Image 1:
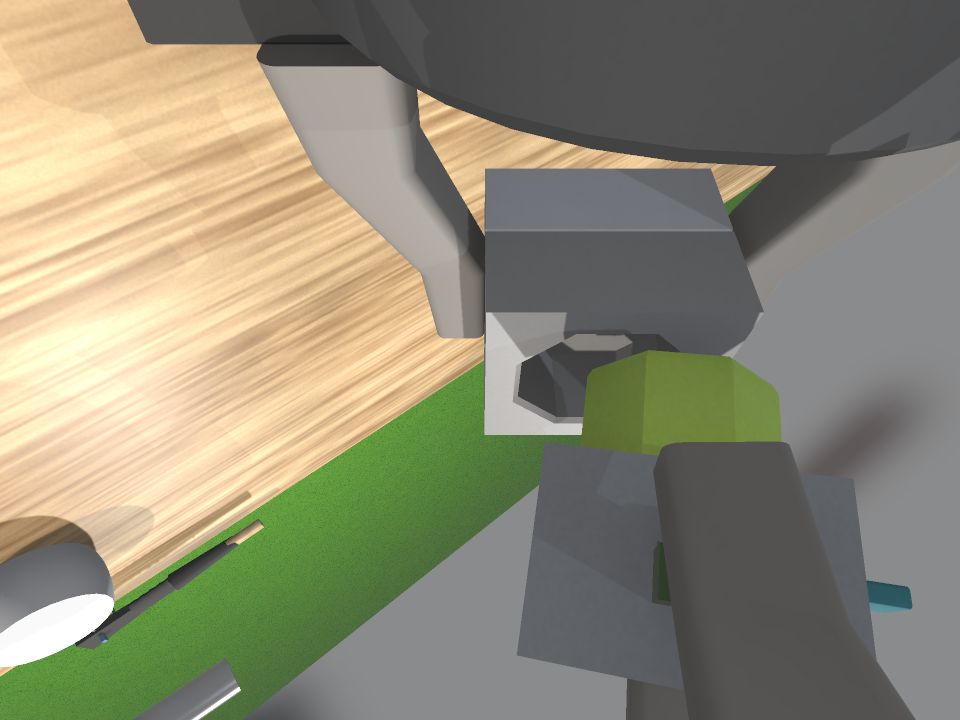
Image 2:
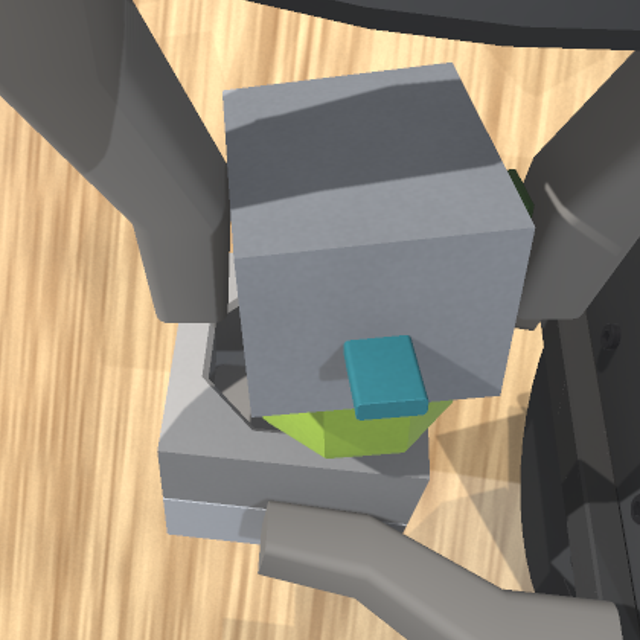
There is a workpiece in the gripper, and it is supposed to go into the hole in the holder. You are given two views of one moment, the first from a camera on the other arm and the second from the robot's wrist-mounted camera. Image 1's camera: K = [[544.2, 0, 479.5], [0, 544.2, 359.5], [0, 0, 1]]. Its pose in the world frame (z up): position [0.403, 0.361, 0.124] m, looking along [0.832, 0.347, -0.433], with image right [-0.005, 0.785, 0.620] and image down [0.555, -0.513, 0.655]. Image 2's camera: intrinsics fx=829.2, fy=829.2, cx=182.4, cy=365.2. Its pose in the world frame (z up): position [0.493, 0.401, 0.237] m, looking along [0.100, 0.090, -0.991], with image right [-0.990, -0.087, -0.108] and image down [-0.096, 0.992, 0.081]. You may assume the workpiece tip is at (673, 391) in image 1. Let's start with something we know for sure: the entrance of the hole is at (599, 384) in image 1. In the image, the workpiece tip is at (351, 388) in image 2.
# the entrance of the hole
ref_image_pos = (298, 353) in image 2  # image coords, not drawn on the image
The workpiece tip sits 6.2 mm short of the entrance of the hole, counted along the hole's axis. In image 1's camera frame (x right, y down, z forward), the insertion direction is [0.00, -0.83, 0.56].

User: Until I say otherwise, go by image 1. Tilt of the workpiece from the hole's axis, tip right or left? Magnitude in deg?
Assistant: Right, 12°
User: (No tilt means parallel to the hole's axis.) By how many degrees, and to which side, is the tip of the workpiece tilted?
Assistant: 12° to the right
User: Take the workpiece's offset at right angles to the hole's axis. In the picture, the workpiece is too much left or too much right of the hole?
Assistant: Too much right
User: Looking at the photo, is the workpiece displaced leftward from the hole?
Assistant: No
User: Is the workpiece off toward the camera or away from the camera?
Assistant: toward the camera
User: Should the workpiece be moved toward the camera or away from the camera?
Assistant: away from the camera
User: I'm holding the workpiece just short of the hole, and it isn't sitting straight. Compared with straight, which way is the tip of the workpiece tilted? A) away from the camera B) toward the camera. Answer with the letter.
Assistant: B
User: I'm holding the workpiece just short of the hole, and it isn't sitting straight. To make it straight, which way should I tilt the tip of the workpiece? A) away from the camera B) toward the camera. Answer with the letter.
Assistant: A
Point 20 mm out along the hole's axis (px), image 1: (614, 490)
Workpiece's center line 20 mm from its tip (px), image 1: (671, 515)
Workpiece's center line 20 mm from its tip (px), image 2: (353, 288)
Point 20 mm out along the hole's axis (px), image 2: (310, 276)
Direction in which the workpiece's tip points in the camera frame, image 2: [0.13, 0.70, 0.71]
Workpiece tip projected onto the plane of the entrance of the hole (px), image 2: (346, 408)
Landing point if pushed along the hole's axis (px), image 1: (666, 360)
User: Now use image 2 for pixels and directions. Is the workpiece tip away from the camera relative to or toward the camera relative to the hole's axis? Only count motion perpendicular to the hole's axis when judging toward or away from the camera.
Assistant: Toward
